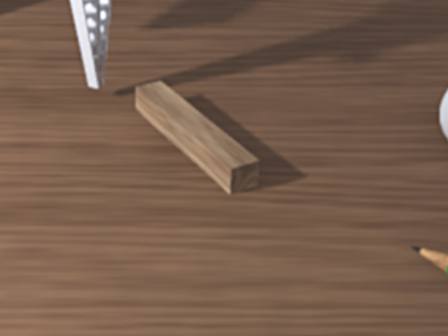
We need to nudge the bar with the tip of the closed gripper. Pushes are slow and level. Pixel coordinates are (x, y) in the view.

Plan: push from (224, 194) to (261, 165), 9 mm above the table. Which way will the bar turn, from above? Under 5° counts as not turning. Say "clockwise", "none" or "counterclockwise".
counterclockwise
